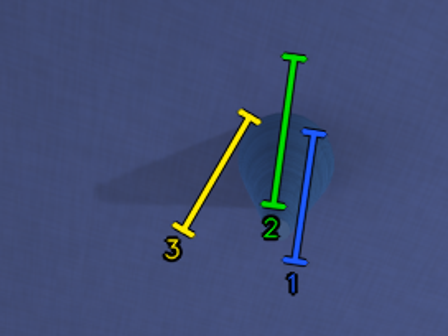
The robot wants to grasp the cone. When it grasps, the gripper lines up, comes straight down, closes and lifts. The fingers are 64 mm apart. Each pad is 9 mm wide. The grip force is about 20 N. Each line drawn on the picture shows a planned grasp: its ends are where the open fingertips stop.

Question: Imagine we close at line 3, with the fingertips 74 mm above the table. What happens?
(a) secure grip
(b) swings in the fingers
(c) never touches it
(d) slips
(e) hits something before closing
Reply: c
